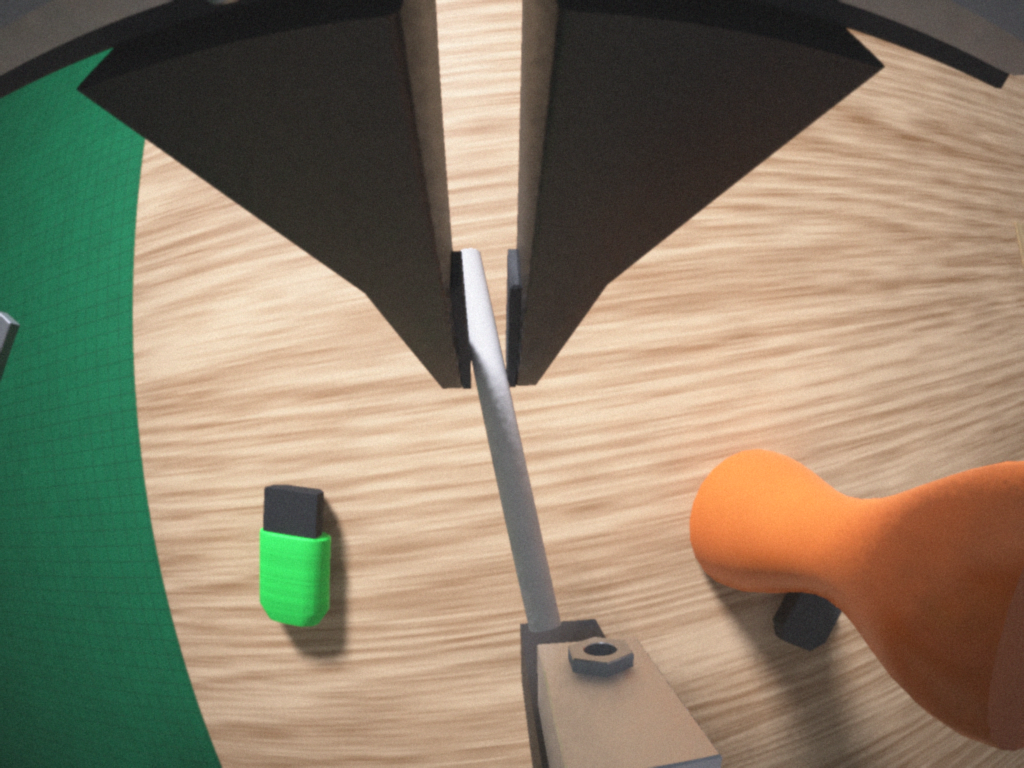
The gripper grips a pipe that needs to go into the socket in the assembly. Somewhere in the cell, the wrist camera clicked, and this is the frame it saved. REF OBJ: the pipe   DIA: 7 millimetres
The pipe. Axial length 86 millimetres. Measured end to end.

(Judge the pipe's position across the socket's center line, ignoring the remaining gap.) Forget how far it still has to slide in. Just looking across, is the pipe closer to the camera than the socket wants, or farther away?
closer

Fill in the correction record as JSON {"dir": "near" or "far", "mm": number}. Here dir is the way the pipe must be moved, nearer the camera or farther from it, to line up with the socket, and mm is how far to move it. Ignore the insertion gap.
{"dir": "far", "mm": 9.4}

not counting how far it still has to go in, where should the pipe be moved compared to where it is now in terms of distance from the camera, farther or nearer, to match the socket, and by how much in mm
farther, 9.4 mm

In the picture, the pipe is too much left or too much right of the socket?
Too much left

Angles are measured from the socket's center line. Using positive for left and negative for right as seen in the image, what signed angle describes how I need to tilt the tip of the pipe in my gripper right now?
11°

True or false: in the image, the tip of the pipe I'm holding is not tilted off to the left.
True

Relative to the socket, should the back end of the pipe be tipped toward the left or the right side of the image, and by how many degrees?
Toward the right side, 11 degrees

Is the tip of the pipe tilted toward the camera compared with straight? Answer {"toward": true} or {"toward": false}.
{"toward": true}

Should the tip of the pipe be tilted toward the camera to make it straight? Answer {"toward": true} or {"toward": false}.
{"toward": false}
